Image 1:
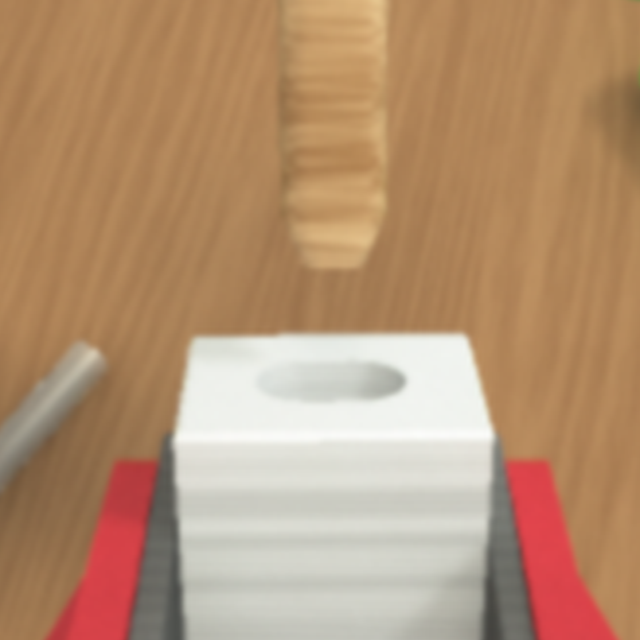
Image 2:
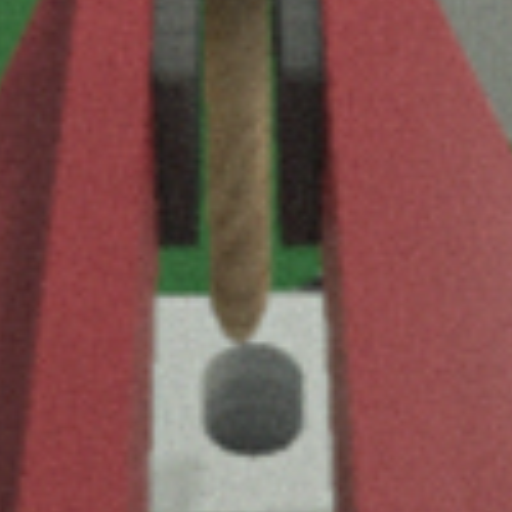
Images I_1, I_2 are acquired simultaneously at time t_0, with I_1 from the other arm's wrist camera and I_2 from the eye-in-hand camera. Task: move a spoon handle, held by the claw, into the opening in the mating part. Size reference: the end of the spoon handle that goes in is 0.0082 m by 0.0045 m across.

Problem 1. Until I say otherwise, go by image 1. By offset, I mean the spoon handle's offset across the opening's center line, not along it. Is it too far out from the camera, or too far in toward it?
Too far out from the camera, 1 mm.
